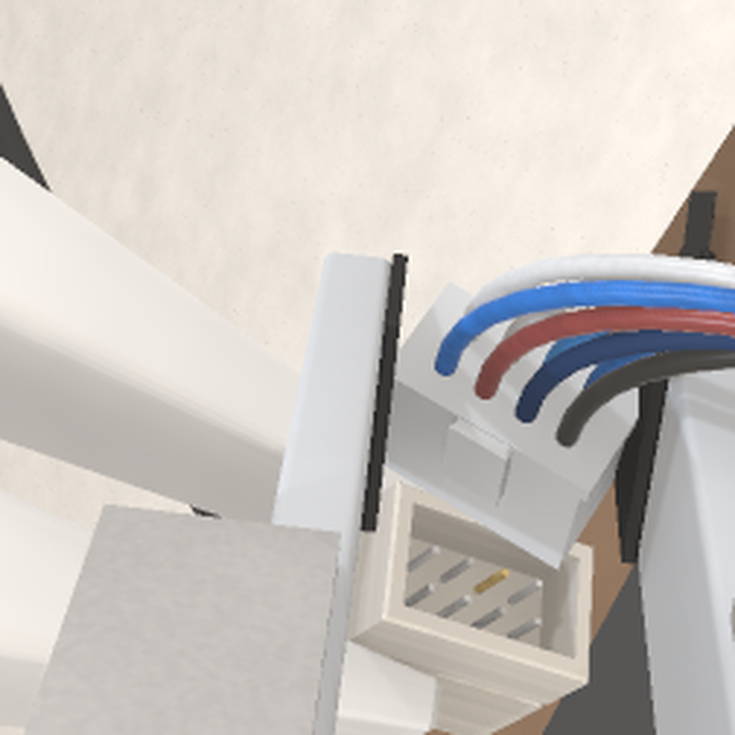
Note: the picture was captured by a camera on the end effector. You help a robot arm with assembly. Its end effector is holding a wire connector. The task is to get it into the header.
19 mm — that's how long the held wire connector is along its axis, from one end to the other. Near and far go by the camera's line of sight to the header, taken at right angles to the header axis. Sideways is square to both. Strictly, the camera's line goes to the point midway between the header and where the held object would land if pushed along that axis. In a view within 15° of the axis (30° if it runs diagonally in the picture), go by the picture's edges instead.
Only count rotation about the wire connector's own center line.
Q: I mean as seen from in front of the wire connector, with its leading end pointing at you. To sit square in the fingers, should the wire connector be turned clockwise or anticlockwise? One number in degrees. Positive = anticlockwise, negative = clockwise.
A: -26.4
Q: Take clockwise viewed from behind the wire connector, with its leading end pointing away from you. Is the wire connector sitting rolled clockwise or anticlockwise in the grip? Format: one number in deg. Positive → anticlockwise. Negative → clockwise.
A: -26.4
